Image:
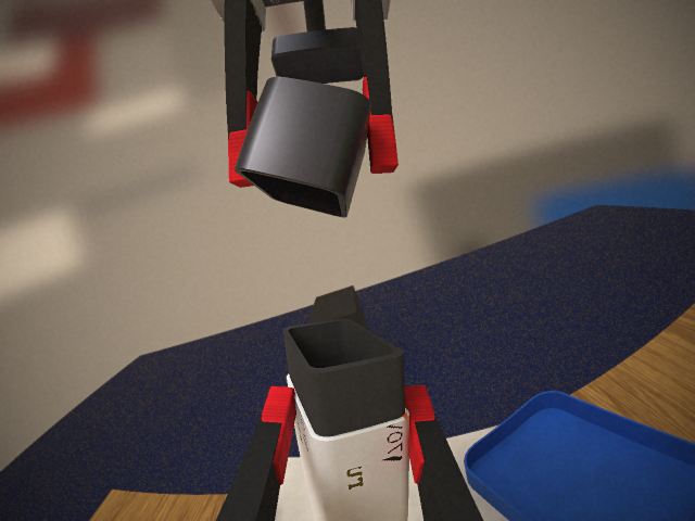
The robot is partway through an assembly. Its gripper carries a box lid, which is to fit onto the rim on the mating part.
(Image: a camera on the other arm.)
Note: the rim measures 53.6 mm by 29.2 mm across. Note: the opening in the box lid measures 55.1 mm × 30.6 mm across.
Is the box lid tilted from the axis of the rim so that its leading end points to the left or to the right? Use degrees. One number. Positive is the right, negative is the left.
-19.9
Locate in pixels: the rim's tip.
(333, 339)
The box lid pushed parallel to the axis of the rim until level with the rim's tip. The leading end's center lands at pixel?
(312, 333)
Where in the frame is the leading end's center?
(299, 197)
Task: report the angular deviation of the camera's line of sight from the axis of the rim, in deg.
72.6°
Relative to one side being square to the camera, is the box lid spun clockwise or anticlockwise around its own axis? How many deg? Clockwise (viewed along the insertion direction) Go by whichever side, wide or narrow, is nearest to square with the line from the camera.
clockwise, 11.8°
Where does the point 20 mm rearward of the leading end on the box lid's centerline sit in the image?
(314, 147)
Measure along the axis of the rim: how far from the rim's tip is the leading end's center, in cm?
5.1 cm
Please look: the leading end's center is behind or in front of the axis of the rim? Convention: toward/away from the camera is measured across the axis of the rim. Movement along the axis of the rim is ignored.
behind
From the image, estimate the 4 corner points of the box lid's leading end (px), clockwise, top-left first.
(226, 165), (344, 192), (347, 219), (274, 200)
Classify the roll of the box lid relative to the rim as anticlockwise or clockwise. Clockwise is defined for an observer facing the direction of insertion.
clockwise
